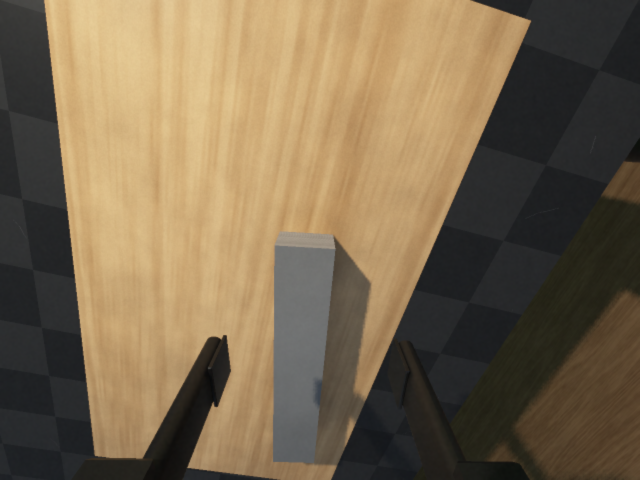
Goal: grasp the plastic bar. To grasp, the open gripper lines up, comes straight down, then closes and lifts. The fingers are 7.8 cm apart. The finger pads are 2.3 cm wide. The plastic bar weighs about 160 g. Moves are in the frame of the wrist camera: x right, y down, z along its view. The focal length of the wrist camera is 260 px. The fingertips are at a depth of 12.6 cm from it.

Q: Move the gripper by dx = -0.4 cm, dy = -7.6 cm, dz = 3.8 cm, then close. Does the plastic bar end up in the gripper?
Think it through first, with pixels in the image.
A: Open fingertips: (244, 206) and (367, 210)
Their height above the table: 0.4 cm
Way in: clear.
Between the pads: nothing. They close 0.6 cm to the side of it.
Answer: No

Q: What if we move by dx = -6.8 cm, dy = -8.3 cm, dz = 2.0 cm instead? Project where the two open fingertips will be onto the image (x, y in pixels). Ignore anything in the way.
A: (119, 189) and (259, 193)

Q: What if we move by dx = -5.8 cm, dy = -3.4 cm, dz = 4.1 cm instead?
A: (160, 272) and (283, 275)

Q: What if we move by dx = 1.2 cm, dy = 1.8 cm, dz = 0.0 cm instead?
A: (253, 390) and (414, 393)

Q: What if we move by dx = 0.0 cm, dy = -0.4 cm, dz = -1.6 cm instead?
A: (215, 361) and (400, 364)

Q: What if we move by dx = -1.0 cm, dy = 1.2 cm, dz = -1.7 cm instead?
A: (192, 399) and (377, 401)

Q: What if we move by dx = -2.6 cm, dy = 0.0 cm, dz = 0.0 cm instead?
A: (174, 353) and (336, 356)
